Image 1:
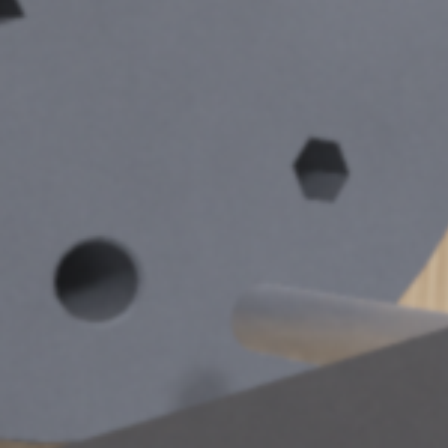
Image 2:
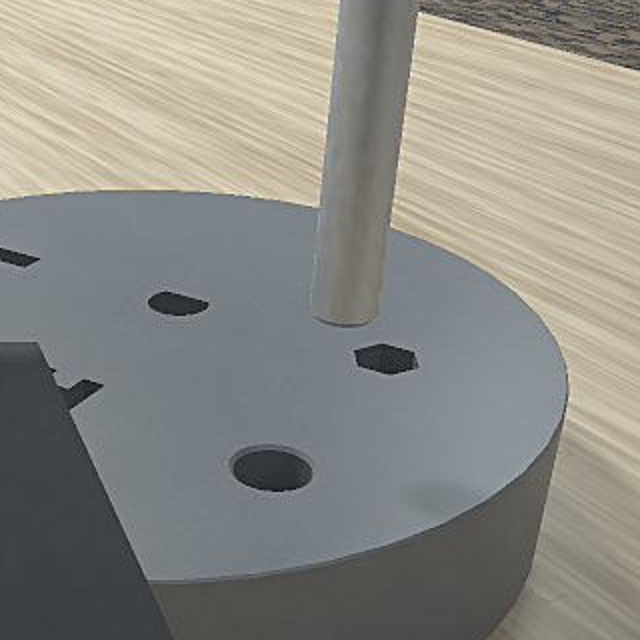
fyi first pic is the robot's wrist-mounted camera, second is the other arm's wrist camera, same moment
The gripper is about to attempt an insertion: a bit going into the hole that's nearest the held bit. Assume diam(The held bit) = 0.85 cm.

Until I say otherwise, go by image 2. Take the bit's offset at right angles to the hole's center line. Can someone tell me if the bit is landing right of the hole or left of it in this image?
It's landing right of it.
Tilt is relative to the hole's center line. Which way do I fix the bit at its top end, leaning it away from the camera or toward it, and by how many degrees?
Toward the camera, 2°
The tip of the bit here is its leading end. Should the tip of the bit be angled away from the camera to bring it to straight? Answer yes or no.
yes
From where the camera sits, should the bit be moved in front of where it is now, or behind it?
in front
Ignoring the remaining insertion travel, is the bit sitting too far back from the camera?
Yes.
